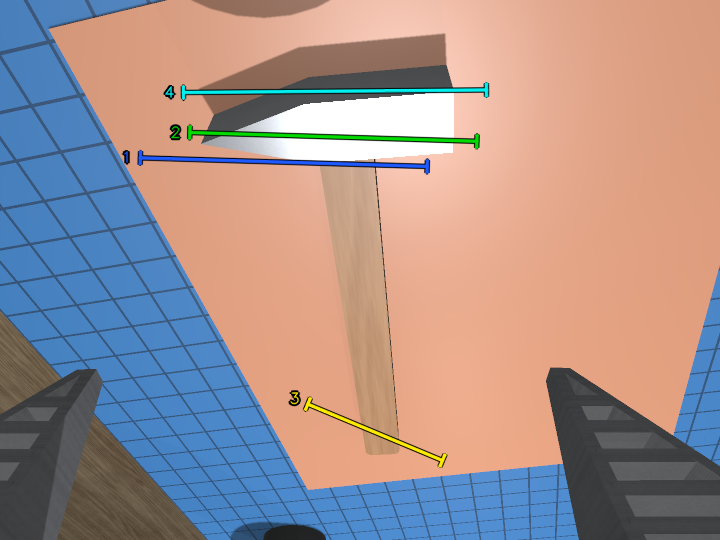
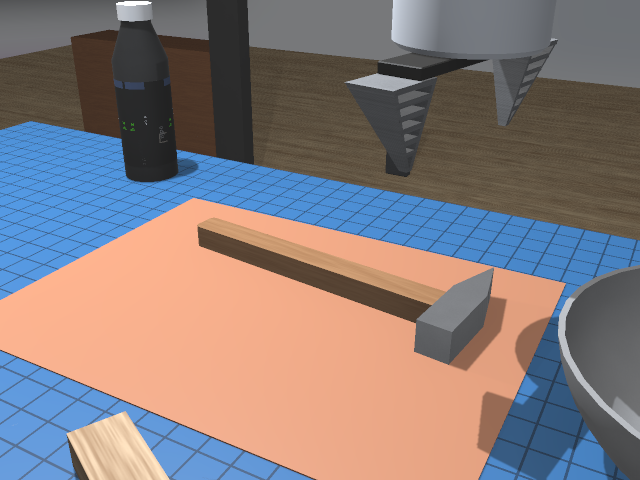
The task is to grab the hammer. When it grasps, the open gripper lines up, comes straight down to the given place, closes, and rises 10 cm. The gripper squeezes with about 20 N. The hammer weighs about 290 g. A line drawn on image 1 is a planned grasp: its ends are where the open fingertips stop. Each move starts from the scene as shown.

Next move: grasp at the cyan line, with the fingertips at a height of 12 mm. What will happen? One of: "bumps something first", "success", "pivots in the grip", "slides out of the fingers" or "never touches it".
slides out of the fingers

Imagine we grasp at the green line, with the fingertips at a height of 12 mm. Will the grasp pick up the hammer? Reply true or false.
true
